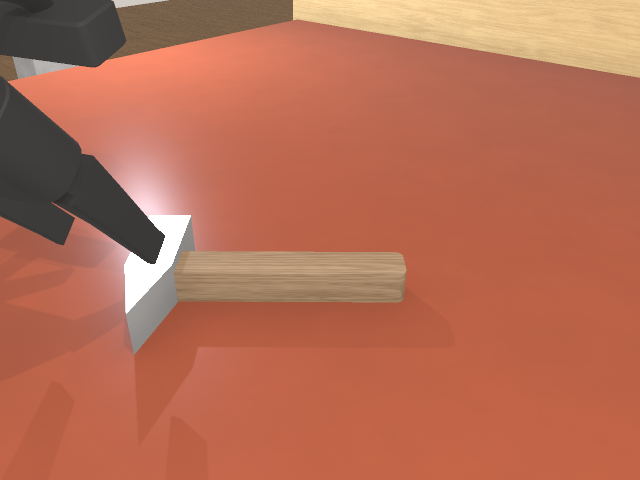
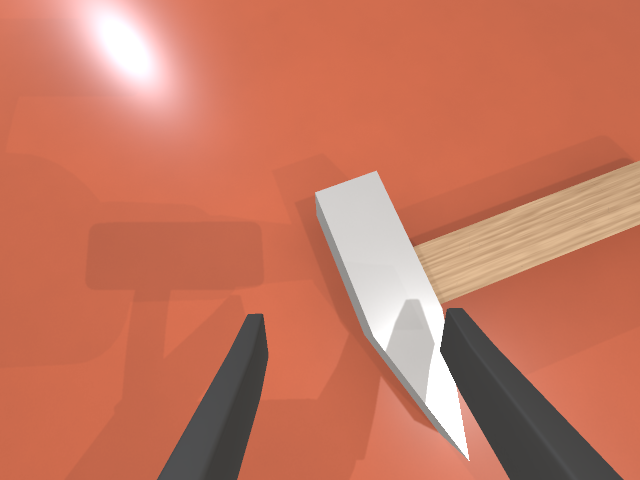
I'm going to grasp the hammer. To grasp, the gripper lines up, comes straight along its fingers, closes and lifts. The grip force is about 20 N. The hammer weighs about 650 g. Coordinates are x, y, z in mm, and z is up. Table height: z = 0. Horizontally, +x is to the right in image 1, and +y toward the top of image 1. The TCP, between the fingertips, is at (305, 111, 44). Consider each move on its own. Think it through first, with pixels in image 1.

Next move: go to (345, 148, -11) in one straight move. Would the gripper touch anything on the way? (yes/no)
Path of the gripper's tip: (110, 239) to (194, 280)
Height above the table: 44 mm to -11 mm
After 13 mm, a finger hits the hammer at (166, 271).
Answer: yes

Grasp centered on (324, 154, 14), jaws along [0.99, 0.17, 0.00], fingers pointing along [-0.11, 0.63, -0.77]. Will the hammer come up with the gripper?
Open fingertips: (119, 249) and (206, 242)
Their height above the table: 14 mm
Way in: clear.
The fingers overlap it by 28 mm from their tips.
Width at the pads: 32 mm
Once gripped, the pads press on it head-on.
Weight: about 650 g
Center of mass: (168, 268)
The pads can hold that.
Answer: Yes.

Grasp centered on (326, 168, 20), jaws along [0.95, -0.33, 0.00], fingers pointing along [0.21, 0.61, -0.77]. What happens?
Open fingertips: (133, 221) and (206, 235)
Their height above the table: 20 mm
Way in: clear.
The fingers overlap it by 20 mm from their tips.
Width at the pads: 37 mm
Once gripped, the pads press on it about 10° from head-on.
Weight: about 650 g
Center of mass: (168, 268)
That's more twist than the pads can resist.
Answer: It swings in the fingers, since they grip too far from its center of mass.

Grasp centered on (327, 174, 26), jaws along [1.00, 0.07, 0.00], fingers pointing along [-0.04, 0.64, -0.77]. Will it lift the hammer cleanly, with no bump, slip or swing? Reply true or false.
Open fingertips: (128, 218) and (212, 216)
Their height above the table: 26 mm
Way in: clear.
The fingers overlap it by 13 mm from their tips.
Width at the pads: 29 mm
Once gripped, the pads press on it head-on.
Weight: about 650 g
Center of mass: (168, 268)
That's more twist than the pads can resist.
Answer: false

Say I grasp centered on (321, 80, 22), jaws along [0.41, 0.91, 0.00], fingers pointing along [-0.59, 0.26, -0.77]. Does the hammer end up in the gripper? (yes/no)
Open fingertips: (89, 329) and (158, 273)
Their height above the table: 22 mm
Way in: a finger hits the hammer at (168, 267).
Answer: no

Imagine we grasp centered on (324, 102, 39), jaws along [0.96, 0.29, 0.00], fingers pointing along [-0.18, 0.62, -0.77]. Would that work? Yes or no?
Open fingertips: (85, 262) and (188, 247)
Their height above the table: 39 mm
Way in: clear.
Between the pads: nothing. They close 5 mm short of it.
Answer: No
